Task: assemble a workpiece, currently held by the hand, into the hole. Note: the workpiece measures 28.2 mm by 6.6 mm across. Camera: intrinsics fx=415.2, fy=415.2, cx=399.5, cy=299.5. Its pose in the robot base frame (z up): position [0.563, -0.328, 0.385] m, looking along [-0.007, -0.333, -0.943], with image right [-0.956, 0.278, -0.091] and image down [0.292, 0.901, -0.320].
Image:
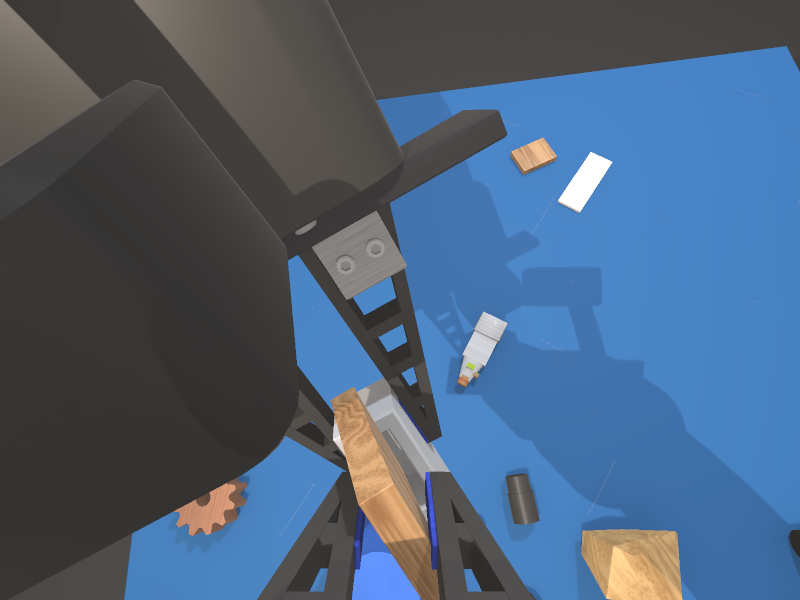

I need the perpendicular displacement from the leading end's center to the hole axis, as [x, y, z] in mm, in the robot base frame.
[-4.4, 14.5, -11.8]
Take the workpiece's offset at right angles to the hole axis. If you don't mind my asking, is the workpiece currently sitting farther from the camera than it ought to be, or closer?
closer
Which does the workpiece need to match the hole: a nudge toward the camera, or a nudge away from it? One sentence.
It needs a nudge away from the camera.
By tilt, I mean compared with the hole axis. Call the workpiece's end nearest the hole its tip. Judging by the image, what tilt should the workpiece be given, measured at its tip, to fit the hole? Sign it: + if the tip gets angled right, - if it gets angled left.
10°
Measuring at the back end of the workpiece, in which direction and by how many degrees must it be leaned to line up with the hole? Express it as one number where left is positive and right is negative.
+10°
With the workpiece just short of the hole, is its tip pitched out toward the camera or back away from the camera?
Back away from the camera
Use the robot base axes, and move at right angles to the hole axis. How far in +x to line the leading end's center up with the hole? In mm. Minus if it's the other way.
-4.4
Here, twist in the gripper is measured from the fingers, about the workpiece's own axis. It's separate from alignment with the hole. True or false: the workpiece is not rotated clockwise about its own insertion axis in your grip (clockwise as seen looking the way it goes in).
True
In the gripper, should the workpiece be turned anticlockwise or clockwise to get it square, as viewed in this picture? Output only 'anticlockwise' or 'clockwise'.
clockwise
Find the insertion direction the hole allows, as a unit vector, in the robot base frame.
[0.00, -0.63, -0.78]
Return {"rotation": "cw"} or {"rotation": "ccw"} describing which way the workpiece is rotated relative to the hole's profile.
{"rotation": "cw"}
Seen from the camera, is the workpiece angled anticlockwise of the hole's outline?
No
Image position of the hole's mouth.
[401, 474]
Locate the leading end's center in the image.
[367, 434]
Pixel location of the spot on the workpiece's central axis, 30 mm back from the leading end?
[398, 514]
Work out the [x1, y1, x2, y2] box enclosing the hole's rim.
[363, 430, 436, 513]
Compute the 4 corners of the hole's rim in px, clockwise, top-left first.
[363, 444], [388, 430], [436, 501], [413, 513]
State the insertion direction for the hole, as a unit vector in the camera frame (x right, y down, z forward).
[-0.10, -0.32, 0.94]
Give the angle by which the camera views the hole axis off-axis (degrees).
42°
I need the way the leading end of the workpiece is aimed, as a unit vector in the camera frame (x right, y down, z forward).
[-0.28, -0.22, 0.94]
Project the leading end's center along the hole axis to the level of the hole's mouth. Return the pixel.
[366, 426]
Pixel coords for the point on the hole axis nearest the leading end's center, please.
[402, 483]
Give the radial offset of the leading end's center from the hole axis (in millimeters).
19.2 mm
